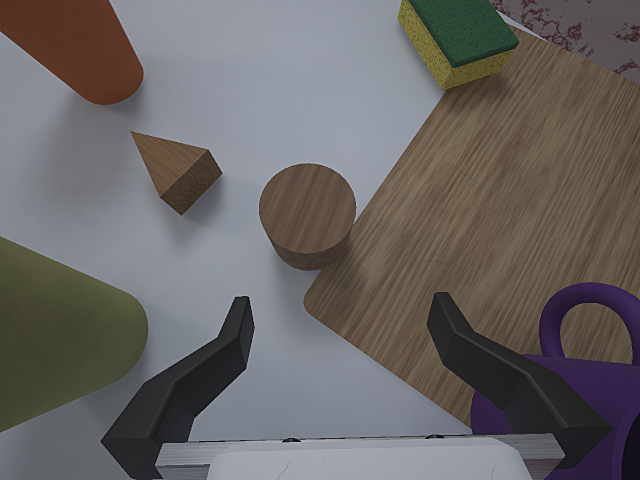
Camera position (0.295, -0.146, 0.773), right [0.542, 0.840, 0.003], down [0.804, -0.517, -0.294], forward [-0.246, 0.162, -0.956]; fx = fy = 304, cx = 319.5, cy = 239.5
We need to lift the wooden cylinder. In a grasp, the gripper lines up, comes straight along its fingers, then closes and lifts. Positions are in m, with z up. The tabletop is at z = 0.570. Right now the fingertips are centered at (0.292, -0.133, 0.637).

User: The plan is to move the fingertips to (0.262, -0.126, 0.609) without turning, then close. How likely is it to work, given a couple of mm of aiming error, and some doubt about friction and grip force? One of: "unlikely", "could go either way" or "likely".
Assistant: unlikely
